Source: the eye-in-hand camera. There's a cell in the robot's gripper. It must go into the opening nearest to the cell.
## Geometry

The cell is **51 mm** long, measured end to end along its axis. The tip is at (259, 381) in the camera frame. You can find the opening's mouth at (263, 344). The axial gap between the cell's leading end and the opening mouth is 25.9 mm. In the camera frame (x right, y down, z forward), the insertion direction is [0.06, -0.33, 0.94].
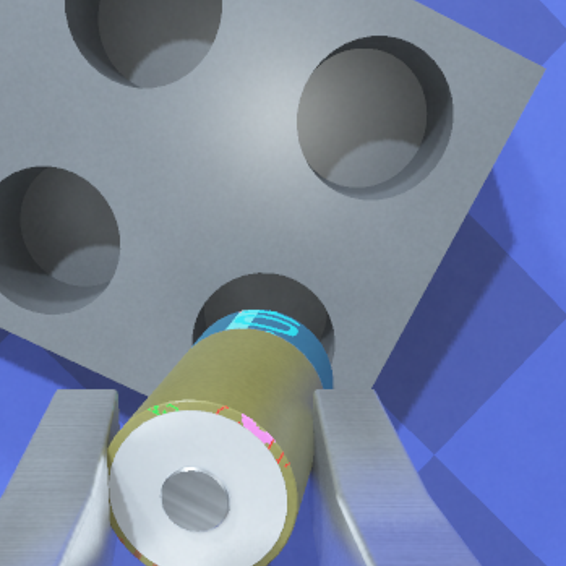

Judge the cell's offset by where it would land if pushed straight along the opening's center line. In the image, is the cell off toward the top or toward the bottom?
Bottom
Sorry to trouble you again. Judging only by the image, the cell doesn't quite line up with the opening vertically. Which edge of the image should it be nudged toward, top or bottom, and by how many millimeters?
Top, 0.8 mm
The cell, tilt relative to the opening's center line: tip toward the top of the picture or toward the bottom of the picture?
Up
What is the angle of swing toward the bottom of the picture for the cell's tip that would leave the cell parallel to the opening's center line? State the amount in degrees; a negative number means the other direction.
2
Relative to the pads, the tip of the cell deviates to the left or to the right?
Right
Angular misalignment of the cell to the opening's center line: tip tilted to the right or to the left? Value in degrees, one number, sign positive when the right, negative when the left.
8
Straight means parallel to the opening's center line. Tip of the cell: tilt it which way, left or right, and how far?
8° to the left
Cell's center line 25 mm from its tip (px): (232, 430)
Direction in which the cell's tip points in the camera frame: [0.20, -0.36, 0.91]
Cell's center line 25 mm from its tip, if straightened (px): (255, 425)
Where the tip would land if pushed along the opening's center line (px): (262, 348)
